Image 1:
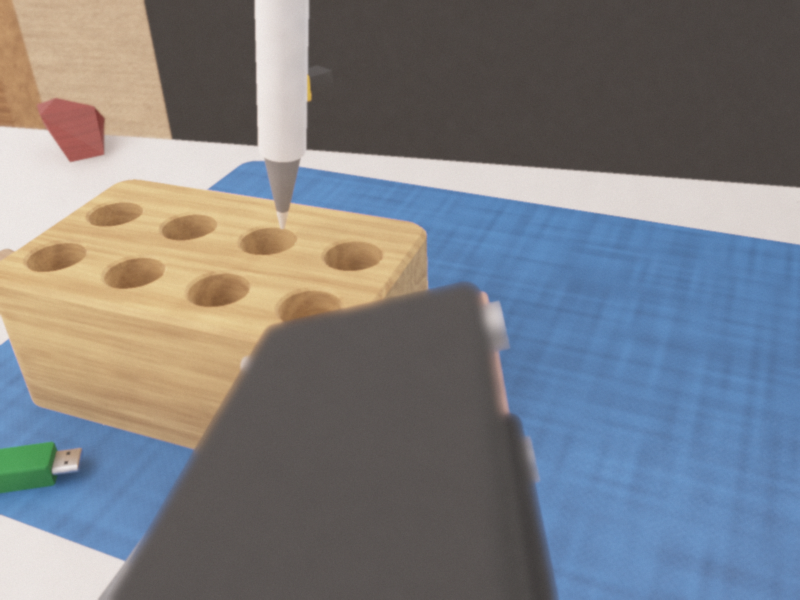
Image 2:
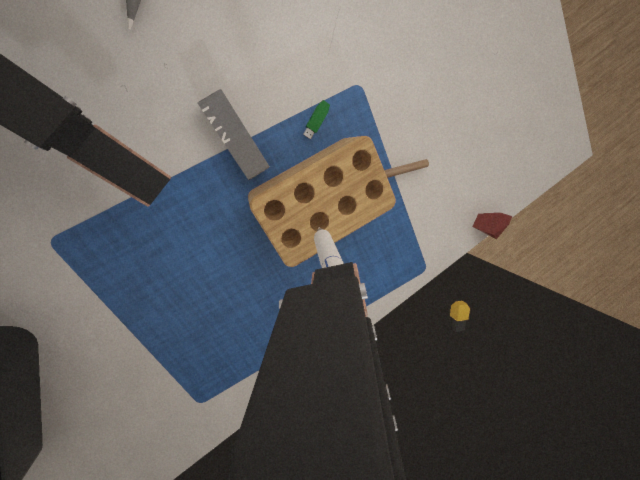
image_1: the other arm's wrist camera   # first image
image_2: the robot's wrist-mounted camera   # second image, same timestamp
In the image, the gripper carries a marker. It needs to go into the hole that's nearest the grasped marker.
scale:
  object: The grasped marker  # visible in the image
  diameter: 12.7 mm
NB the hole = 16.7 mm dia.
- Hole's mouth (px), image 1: [268, 239]
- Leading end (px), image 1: [282, 227]
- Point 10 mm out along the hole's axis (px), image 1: [263, 208]
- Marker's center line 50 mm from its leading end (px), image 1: [282, 66]
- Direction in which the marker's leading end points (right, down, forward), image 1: [-0.09, 0.76, 0.64]
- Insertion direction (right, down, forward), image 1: [0.04, 0.83, 0.56]
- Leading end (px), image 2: [318, 228]
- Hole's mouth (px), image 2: [319, 222]
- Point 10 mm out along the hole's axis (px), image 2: [322, 224]
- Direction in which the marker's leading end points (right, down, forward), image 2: [-0.10, -0.32, 0.94]
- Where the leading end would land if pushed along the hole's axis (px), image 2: [318, 227]
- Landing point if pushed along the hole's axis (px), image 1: [283, 235]

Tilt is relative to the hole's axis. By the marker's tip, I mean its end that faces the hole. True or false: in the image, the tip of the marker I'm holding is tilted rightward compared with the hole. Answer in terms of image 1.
False

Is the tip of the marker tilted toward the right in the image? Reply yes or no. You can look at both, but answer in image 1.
no

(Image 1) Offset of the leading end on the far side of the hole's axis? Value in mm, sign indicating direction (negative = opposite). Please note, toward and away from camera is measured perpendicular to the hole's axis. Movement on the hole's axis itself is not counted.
1.0

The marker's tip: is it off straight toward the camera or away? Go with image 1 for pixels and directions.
Away, by 7°.

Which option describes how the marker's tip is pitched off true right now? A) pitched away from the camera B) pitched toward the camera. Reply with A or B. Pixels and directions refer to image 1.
A

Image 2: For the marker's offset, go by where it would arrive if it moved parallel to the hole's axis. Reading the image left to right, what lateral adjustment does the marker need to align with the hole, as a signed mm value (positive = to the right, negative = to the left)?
+1.4 mm

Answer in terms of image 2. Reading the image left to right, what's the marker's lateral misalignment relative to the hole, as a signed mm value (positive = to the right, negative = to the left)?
-1.4 mm
